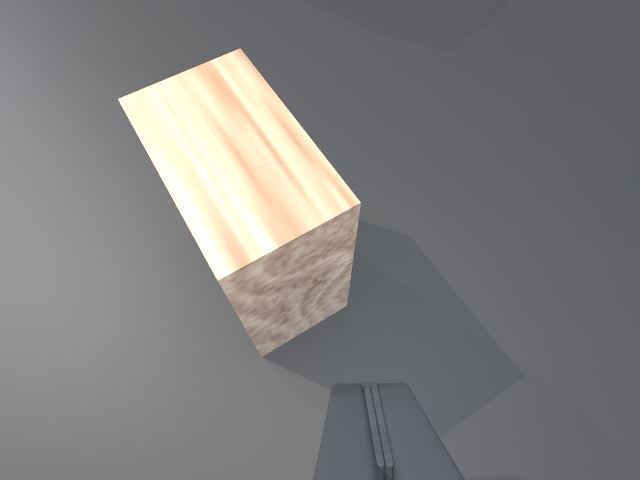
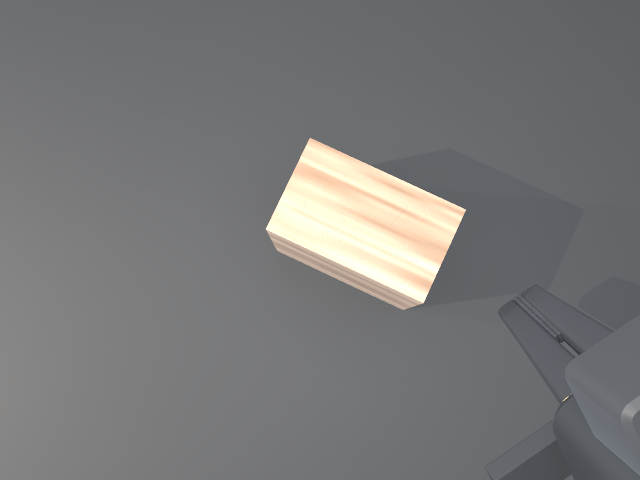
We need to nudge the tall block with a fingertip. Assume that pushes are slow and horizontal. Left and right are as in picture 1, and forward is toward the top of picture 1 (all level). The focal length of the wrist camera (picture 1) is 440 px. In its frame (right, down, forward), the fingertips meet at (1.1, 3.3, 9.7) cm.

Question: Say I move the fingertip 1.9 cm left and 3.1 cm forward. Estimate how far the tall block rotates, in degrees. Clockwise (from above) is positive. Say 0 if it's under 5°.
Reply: 0

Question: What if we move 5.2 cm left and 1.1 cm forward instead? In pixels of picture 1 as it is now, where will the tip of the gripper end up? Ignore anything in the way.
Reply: (140, 343)

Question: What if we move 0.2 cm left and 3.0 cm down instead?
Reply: (353, 407)

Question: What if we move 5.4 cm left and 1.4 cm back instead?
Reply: (109, 464)

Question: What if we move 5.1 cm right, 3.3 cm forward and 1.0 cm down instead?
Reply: (546, 270)

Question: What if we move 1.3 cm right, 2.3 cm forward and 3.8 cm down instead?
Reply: (397, 332)

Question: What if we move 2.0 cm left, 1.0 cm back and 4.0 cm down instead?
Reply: (291, 450)

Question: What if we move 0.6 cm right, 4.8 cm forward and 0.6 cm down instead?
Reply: (379, 217)
